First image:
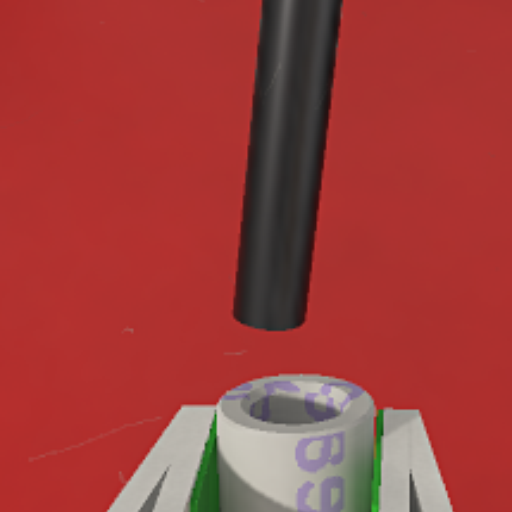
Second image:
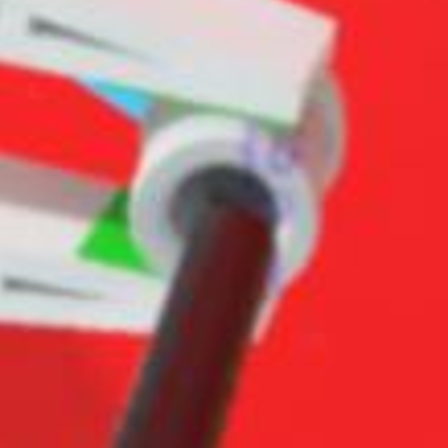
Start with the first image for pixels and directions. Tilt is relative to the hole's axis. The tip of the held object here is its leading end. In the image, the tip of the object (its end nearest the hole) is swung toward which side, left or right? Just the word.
left
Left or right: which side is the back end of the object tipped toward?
Right
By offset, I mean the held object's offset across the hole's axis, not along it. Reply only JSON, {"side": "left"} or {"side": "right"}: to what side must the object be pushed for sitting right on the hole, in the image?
{"side": "right"}
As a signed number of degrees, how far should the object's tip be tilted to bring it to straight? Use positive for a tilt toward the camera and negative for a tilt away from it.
+5°
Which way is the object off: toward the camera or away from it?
Away from the camera, 2 mm.
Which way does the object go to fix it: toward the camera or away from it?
Toward the camera, 2 mm.
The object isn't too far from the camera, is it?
Yes, it is.
